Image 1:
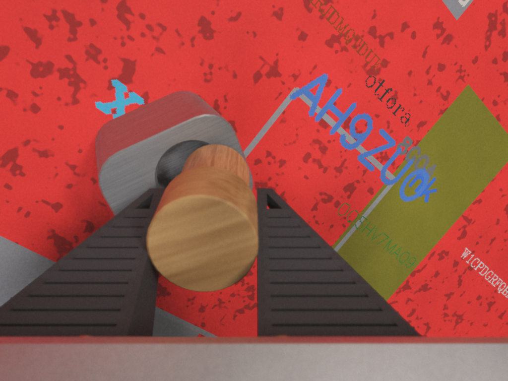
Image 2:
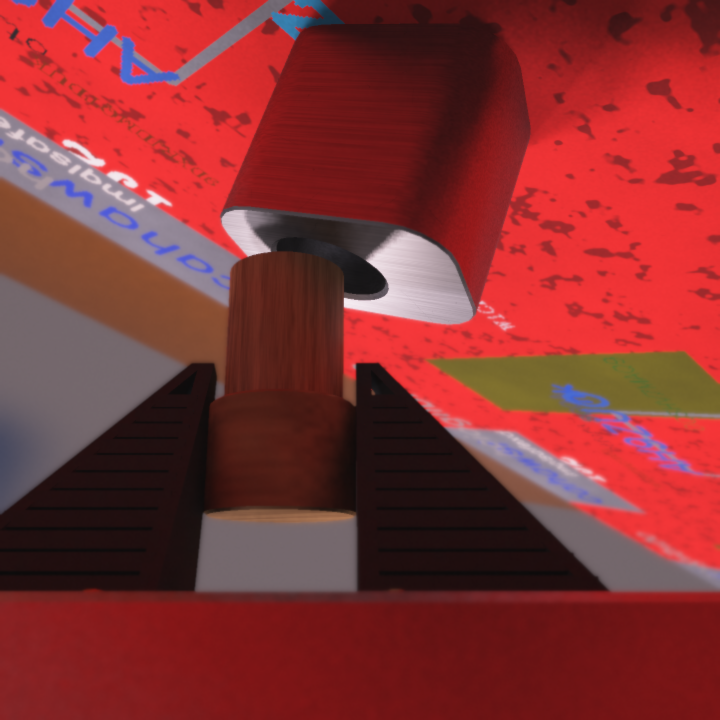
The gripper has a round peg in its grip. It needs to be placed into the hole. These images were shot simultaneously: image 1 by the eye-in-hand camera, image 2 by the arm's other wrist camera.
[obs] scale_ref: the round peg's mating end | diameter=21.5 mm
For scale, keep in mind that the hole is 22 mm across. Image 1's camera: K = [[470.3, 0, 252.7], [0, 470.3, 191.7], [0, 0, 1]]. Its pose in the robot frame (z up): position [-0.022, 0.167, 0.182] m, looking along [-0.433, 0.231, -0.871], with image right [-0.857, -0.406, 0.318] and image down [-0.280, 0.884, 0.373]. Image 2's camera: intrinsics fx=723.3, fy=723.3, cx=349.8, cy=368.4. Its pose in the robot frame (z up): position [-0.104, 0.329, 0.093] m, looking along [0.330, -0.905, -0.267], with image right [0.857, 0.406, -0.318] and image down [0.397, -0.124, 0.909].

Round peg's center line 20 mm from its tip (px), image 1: (211, 202)
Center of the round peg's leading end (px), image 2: (287, 276)
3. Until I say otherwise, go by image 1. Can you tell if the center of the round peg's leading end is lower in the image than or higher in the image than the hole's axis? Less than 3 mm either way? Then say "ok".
ok
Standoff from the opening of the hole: 4 mm
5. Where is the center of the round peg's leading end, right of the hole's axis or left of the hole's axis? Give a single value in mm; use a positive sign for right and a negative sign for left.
7
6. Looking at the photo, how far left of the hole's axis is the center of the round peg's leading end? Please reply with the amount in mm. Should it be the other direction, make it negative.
-7
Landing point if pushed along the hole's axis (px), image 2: (293, 260)
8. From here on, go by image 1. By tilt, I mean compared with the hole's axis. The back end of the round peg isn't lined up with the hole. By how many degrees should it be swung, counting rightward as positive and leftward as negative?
+19°
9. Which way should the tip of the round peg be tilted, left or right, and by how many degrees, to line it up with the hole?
Left, 19 degrees
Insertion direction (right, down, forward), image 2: [0.32, -0.91, 0.27]
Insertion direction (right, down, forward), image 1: [-0.32, -0.37, 0.87]
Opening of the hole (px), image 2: (329, 270)
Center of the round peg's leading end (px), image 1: (216, 176)
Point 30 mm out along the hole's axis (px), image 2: (274, 417)
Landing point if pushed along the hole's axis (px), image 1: (213, 172)
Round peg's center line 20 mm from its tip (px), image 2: (284, 377)
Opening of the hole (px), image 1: (191, 175)
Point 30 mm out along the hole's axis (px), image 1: (214, 213)
